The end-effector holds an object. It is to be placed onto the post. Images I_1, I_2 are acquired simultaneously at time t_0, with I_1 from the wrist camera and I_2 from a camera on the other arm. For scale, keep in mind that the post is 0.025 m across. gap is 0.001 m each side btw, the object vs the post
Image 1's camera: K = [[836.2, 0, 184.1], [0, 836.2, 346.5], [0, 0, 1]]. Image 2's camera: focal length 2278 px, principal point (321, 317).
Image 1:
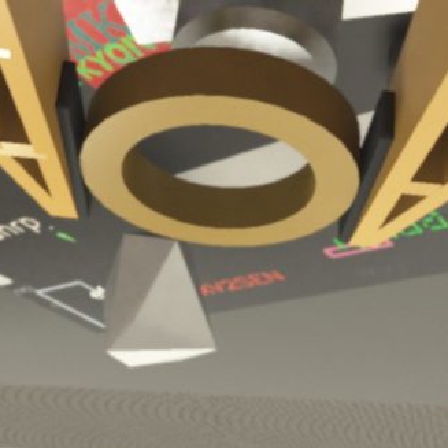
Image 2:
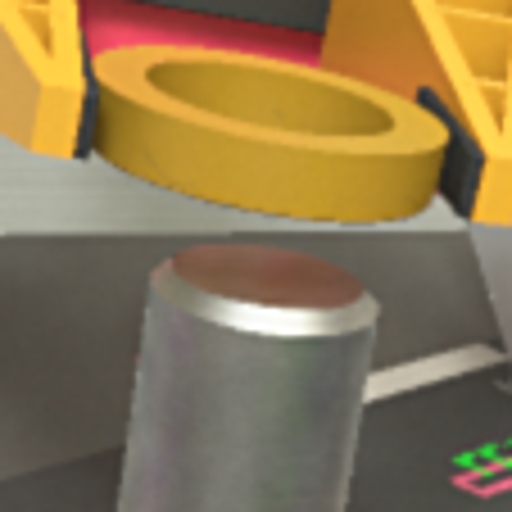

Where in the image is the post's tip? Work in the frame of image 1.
(250, 78)
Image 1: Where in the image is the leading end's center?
(222, 136)
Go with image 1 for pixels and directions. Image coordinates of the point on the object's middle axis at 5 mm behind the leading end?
(219, 167)
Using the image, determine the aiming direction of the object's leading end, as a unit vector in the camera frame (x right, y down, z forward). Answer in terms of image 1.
[0.10, -0.94, 0.34]
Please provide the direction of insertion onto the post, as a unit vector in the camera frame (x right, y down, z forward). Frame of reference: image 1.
[0.15, -0.93, 0.33]
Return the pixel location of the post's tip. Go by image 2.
(267, 276)
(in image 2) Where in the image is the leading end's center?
(257, 163)
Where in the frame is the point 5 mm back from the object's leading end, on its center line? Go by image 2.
(266, 118)
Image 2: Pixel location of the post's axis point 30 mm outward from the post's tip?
(310, 4)
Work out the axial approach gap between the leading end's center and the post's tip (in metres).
0.0118
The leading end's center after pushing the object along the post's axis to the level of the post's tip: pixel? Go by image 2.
(241, 268)
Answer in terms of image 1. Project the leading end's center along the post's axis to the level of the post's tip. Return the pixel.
(233, 68)
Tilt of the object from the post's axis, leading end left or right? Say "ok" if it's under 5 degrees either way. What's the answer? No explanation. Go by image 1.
ok
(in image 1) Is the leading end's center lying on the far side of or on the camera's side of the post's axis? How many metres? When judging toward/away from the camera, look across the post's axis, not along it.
0.0018 m to the camera's side
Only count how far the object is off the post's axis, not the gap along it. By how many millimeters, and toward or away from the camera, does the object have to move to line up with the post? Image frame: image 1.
1.8 mm away from the camera.
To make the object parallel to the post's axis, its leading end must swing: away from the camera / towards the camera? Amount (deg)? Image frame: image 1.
0 degrees
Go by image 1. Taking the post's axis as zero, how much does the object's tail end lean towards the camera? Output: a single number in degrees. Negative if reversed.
0
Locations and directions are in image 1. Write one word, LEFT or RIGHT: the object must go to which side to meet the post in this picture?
RIGHT
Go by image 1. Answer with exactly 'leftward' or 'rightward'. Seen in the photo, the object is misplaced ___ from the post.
leftward
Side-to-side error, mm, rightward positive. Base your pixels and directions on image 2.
-3.0 mm
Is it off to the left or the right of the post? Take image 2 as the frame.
left
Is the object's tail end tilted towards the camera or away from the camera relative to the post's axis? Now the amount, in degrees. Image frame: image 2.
1 degree away
